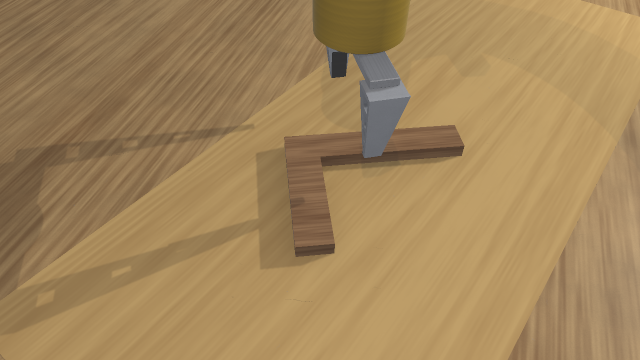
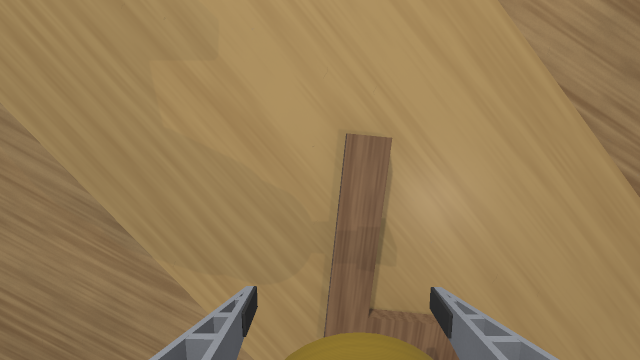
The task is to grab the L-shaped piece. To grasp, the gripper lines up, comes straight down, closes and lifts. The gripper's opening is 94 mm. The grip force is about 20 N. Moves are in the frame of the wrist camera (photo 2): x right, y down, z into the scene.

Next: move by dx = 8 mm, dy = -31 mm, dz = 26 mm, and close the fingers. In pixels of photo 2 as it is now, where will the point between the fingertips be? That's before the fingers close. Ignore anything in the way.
(351, 231)

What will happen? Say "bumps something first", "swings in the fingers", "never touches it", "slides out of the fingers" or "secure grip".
secure grip
